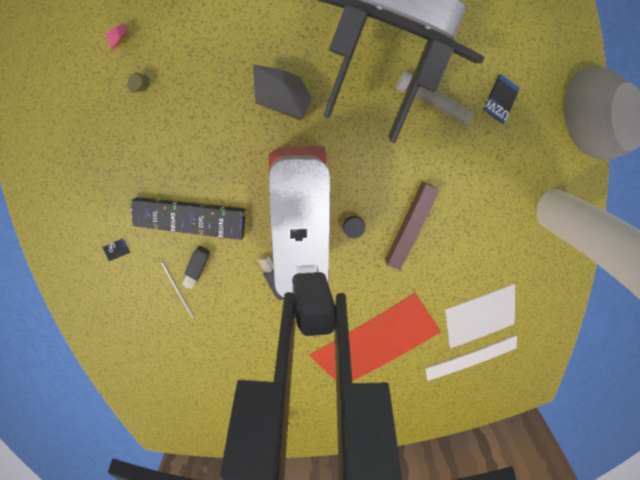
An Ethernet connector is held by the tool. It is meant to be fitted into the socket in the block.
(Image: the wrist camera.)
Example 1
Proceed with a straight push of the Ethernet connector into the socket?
Yes. It's lined up and straight, so slide it straight in.
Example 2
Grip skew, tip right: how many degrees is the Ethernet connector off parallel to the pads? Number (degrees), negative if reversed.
-8
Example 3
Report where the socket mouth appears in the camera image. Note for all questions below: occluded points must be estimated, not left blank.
(298, 233)
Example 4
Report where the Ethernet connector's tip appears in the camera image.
(306, 270)
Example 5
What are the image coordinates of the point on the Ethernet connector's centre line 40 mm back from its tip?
(315, 312)
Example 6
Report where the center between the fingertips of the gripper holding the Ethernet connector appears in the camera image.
(315, 309)
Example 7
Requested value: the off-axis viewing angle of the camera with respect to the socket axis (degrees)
21 degrees
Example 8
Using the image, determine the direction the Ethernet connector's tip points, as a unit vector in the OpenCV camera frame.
[-0.13, -0.37, 0.92]
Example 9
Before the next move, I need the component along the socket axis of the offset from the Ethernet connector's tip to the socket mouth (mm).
55.9 mm
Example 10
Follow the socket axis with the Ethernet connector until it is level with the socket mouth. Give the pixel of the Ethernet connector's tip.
(298, 233)
